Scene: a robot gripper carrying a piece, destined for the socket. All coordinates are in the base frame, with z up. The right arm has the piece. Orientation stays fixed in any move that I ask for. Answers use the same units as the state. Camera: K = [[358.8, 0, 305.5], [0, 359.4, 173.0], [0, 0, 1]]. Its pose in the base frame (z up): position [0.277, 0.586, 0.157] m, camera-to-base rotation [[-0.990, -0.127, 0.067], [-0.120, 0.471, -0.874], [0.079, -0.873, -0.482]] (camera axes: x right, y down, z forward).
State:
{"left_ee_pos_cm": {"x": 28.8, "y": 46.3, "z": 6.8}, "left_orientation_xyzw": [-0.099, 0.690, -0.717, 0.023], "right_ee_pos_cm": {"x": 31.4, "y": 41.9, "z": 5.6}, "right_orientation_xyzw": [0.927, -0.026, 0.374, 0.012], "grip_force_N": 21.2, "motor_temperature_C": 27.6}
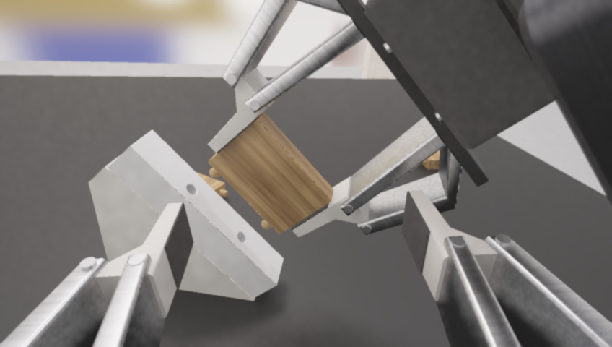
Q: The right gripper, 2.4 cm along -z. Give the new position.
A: {"x": 31.4, "y": 41.9, "z": 3.2}
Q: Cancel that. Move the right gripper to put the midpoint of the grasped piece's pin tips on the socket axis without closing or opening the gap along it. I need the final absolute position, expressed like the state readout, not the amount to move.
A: {"x": 31.4, "y": 41.8, "z": 5.7}
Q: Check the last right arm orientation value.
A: [0.927, -0.026, 0.374, 0.012]
